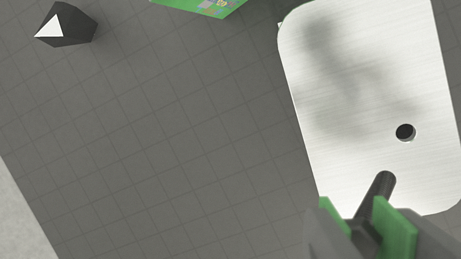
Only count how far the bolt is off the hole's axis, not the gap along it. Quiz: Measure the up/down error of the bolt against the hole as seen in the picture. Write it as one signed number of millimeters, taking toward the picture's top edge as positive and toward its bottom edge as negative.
-7 mm
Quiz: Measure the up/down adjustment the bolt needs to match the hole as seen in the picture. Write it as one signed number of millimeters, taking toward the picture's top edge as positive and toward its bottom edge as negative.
+7 mm
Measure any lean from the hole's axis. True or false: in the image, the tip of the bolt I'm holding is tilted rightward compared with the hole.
True
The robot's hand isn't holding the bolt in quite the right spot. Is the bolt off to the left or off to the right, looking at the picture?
It's off to the left.
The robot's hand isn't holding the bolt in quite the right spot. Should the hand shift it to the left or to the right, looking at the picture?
It should shift it to the right.
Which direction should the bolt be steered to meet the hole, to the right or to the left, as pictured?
It should be steered to the right.
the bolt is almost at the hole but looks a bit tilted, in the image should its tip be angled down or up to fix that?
its tip should be angled down.
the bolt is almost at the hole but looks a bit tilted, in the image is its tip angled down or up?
its tip is angled up.
